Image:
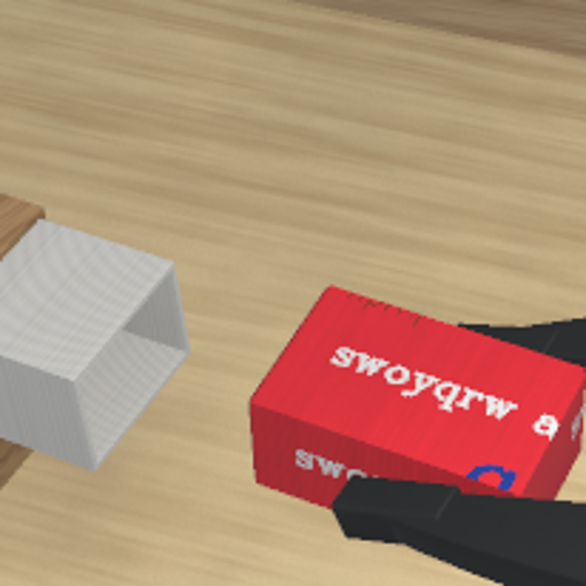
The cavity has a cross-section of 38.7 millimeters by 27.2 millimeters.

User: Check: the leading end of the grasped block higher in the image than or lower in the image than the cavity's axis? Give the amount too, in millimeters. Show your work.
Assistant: Leading end at (289, 382), cavity at (135, 366)
Gap along the axis ≈ 43.8 mm
Pushed straight in, it lands at (121, 325)
Its miss has a component of 34.5 px up in the image
Scale that way ≈ 4.43 px/mm
Offset = 34.5 / 4.43 = 7.8 mm
So: 7.8 mm higher
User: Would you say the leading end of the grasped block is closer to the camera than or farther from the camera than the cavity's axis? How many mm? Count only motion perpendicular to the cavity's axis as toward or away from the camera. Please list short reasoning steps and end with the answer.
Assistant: Leading end at (289, 382), cavity at (135, 366)
Gap along the axis ≈ 43.8 mm
Pushed straight in, it lands at (121, 325)
Its miss has a component of 26.8 px closer to the camera
Scale that way ≈ 2.1 px/mm
Offset = 26.8 / 2.1 = 12.8 mm
So: 12.8 mm closer
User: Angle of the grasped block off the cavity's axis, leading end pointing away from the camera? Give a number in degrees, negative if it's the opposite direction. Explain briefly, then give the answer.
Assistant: If it were straight, the grasped block would be seen about 66° from end-on
It's seen about 71° from end-on
Its tail end leans 71 - 66 = 5° farther from the camera, so its leading end points closer to the camera
So: -5
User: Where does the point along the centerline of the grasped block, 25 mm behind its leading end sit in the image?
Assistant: (393, 417)
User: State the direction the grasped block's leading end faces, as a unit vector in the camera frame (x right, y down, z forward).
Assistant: [-0.92, -0.28, 0.28]
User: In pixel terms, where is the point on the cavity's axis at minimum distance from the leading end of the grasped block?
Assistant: (300, 423)
